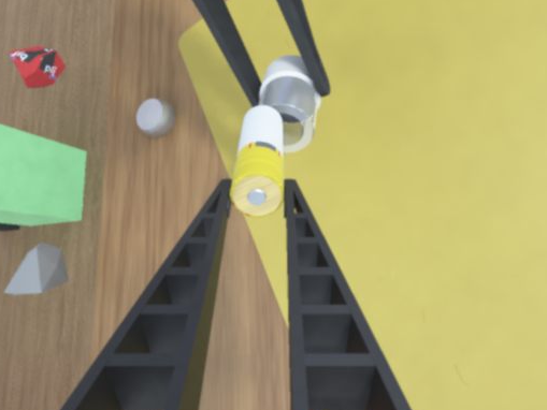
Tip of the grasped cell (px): (262, 123)
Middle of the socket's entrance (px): (283, 130)
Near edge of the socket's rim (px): (287, 113)
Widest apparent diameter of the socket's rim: 41 px
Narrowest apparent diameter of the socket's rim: 32 px
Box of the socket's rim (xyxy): [262, 113, 303, 145]
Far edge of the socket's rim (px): (279, 145)
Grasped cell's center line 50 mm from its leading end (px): (259, 170)
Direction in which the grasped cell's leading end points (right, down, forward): [0.00, -0.54, 0.84]
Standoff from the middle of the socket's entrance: 0.40 cm
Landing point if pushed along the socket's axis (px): (264, 119)
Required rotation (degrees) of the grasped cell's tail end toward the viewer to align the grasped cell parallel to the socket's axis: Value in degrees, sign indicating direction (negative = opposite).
-15.9
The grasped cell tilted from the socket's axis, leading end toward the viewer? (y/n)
No
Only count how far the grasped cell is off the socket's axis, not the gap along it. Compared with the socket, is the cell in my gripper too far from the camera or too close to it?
It's too close to the camera.
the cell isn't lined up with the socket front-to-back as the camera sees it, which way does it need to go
back, away from the camera
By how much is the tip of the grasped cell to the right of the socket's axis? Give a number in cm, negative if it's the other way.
-1.15
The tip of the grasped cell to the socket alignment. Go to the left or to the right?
Right
